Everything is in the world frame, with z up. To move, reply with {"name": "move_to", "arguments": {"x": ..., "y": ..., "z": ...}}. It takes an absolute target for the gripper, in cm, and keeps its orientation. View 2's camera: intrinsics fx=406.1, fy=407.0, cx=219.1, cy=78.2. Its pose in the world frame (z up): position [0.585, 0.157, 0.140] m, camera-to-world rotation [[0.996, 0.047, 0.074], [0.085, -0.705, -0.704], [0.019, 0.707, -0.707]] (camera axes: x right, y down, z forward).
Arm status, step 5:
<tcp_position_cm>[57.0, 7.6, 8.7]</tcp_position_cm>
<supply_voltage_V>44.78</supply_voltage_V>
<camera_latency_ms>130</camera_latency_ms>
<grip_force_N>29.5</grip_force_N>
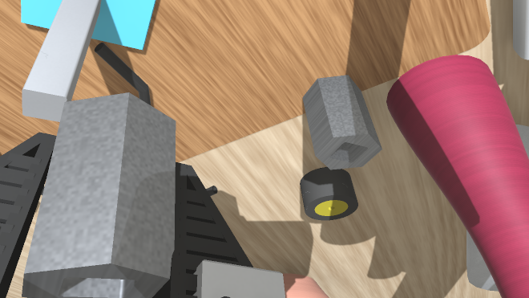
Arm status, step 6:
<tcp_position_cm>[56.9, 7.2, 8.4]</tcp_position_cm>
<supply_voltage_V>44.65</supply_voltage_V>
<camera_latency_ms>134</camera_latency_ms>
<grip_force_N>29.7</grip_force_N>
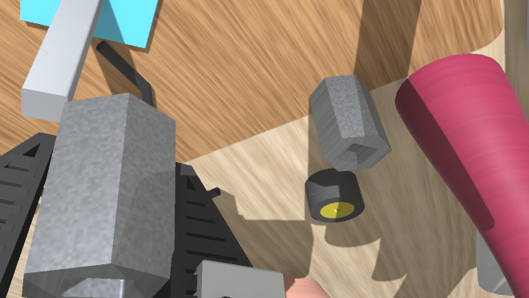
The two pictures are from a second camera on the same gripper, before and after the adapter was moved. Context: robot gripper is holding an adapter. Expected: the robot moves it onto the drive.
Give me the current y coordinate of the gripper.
7.2 cm

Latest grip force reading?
29.7 N

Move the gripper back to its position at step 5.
{"name": "move_to", "arguments": {"x": 57.0, "y": 7.6, "z": 8.7}}
